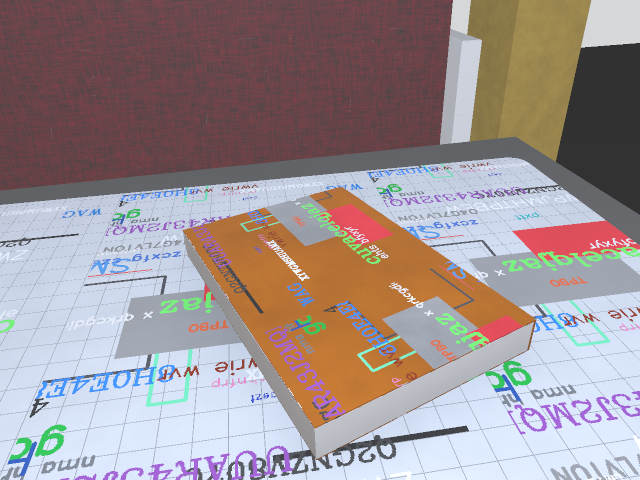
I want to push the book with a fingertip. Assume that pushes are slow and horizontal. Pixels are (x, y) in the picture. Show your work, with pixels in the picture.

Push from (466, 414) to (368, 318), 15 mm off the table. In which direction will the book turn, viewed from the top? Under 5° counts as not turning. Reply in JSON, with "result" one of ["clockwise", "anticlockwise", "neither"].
Center of mass: (332, 282)
Looking along the push, its line passes 2 mm left of the center of mass.
That leaves almost no lever to turn it.
Answer: {"result": "neither"}
